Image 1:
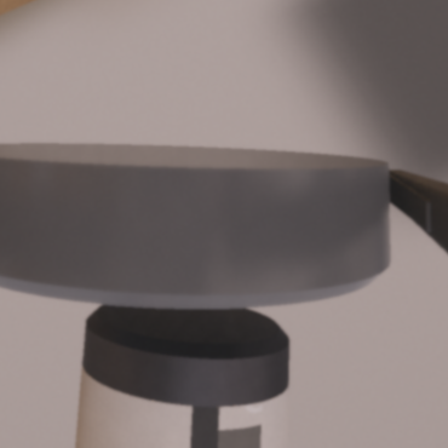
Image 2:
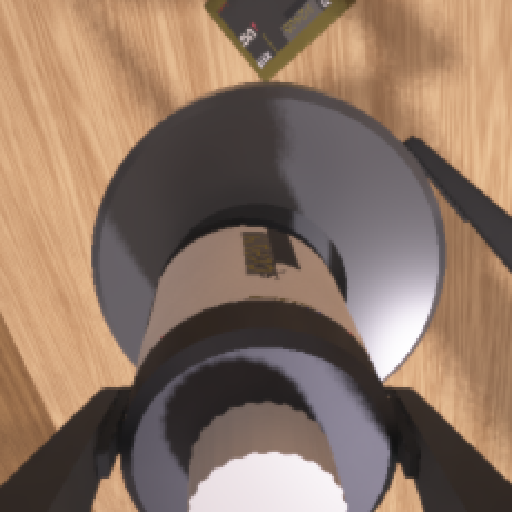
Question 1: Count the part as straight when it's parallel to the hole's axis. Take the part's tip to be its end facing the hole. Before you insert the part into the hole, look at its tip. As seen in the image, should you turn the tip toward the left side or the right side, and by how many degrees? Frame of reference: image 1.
The left side, 2 degrees

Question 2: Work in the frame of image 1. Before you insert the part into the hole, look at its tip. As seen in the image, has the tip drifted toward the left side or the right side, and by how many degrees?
The right side, 2 degrees

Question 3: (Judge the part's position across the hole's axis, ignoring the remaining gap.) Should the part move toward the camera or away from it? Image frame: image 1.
toward

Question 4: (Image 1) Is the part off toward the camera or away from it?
away

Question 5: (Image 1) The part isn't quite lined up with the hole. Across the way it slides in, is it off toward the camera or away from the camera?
away

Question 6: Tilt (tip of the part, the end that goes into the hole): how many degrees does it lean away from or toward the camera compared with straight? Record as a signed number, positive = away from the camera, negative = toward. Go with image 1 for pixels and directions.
2°

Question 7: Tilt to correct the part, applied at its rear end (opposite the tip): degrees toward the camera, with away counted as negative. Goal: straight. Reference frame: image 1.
-2°

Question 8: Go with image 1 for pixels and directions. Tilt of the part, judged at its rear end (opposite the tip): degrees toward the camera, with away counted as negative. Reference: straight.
2°
